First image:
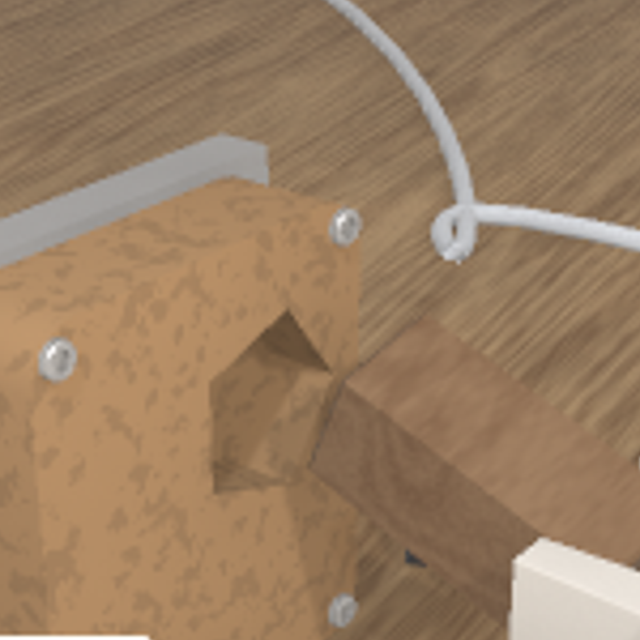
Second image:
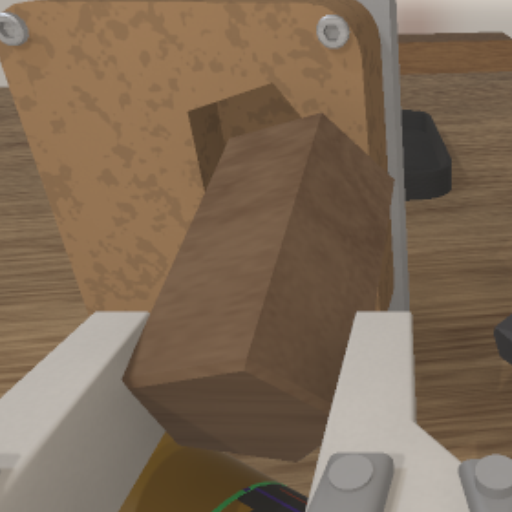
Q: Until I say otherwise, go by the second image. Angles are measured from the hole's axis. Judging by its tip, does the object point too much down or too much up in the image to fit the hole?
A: up

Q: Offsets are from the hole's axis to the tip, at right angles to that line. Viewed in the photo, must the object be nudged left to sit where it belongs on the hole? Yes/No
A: Yes

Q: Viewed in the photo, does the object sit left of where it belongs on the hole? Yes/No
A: No
